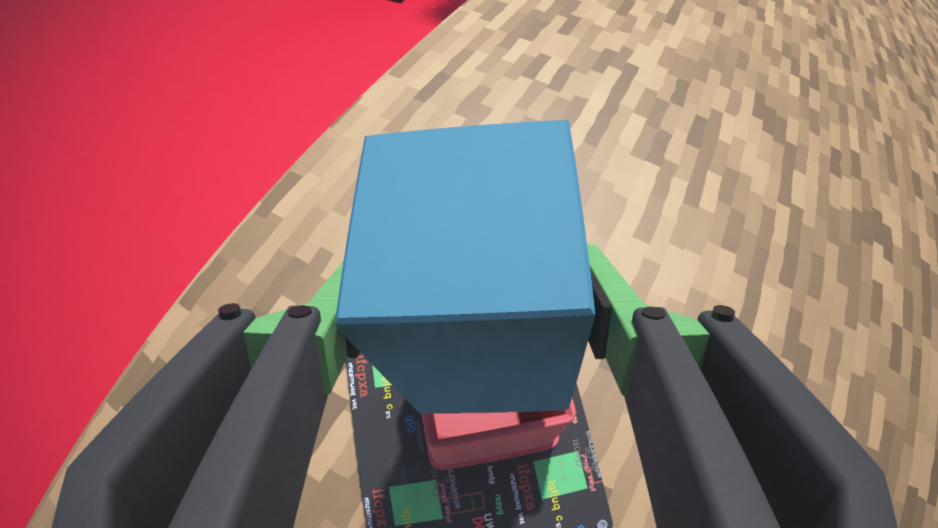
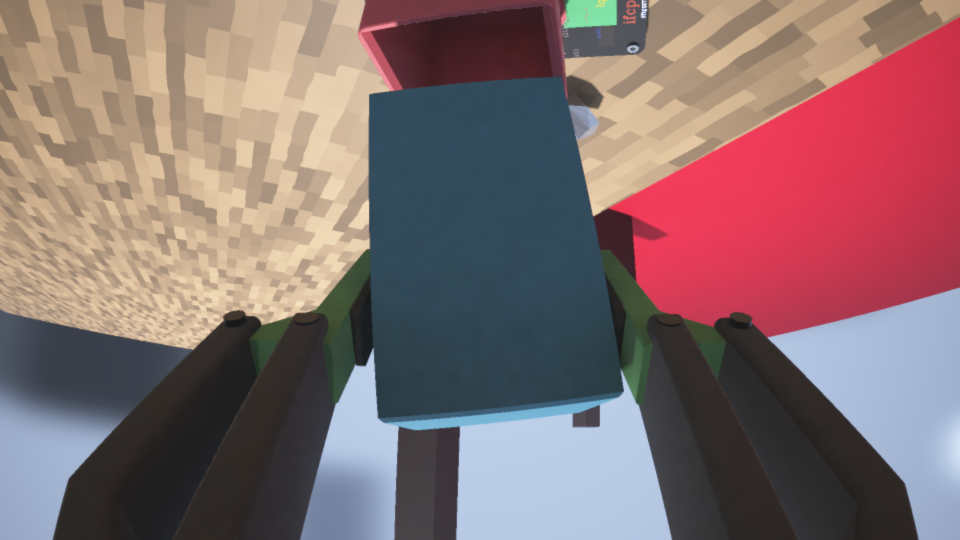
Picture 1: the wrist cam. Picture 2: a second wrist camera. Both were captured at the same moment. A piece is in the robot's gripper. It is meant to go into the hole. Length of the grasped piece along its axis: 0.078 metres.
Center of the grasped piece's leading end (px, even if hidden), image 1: (493, 343)
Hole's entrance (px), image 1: (489, 364)
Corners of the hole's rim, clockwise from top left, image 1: (416, 317), (535, 297), (566, 413), (436, 438)
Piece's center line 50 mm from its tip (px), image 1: (477, 274)
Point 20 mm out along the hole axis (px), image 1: (492, 345)
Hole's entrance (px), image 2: (472, 76)
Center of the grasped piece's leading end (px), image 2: (468, 134)
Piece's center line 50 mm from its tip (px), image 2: (487, 303)
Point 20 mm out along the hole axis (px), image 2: (469, 129)
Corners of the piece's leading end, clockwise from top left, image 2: (373, 93), (556, 76), (540, 168), (400, 181)
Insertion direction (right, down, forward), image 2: [0.03, -0.95, 0.31]
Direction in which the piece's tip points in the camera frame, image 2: [-0.10, -0.94, 0.33]
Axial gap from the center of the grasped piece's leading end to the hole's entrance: 22 mm
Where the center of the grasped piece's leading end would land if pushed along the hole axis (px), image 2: (471, 76)
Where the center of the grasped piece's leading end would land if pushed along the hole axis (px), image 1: (490, 364)
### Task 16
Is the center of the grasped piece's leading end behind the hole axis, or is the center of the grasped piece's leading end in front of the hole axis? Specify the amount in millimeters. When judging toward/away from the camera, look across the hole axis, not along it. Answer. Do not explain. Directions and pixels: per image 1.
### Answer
0 mm
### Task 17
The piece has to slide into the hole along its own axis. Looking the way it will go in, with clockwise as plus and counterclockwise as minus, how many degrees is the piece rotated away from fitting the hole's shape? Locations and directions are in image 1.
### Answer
+11°
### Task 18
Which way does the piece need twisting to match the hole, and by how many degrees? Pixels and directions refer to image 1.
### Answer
Counterclockwise, 11°
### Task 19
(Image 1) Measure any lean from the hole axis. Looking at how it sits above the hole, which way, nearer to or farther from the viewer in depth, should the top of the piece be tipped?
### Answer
Away from the viewer
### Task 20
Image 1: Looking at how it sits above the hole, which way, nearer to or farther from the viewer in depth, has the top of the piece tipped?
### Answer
Toward the viewer
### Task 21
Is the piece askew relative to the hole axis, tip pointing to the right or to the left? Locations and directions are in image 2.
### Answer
Left
